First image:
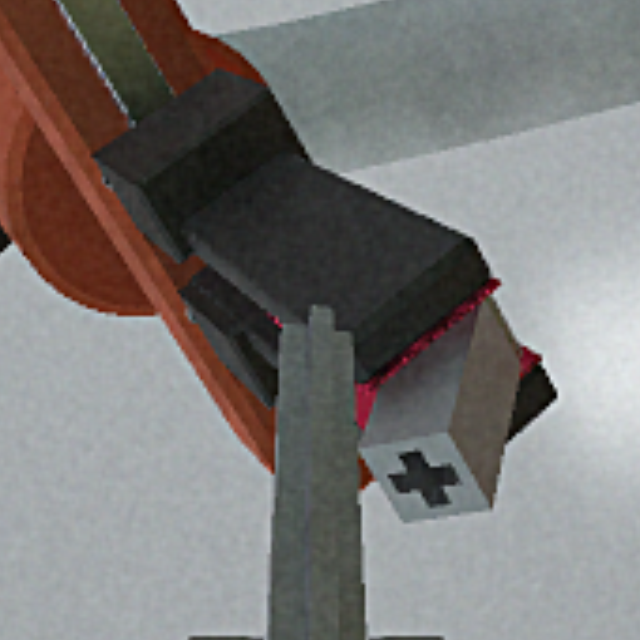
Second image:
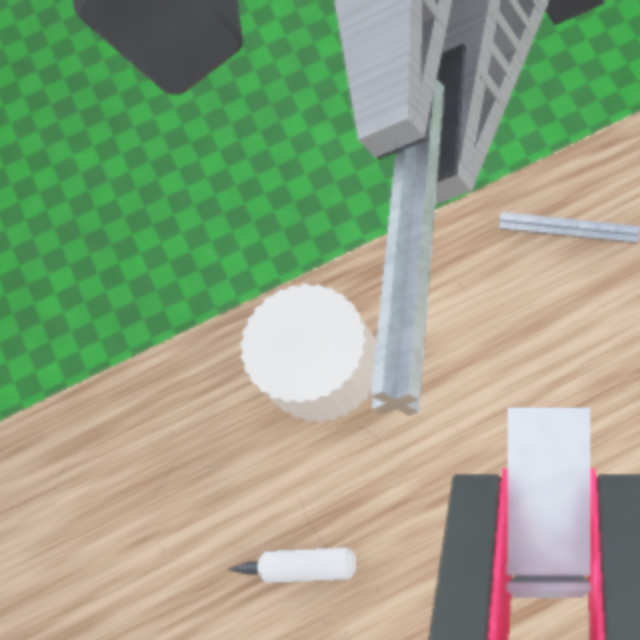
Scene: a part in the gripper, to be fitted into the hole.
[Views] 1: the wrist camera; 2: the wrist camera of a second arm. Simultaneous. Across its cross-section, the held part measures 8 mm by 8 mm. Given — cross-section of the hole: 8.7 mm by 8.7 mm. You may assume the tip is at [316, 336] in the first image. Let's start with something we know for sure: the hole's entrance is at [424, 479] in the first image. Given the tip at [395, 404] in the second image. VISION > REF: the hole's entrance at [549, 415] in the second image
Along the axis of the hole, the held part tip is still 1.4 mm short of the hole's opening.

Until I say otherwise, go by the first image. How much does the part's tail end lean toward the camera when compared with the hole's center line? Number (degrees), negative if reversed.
12
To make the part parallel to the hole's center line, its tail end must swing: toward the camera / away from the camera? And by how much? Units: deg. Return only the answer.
Away, 12°
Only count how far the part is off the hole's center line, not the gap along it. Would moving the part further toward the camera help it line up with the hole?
No
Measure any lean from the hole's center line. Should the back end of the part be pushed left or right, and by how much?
Left, 14°
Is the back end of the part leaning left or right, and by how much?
Right, 14°
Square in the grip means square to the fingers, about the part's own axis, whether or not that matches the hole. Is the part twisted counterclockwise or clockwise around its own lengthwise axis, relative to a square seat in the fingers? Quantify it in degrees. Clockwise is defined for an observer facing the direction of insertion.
Clockwise, 9°
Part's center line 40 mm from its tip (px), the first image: [316, 613]
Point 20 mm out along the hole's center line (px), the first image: [385, 625]
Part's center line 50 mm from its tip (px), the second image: [418, 155]
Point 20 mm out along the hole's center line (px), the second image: [549, 290]
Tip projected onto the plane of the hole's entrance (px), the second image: [395, 413]
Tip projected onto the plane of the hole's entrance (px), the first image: [319, 328]
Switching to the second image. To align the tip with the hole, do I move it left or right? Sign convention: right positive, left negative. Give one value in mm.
23.8
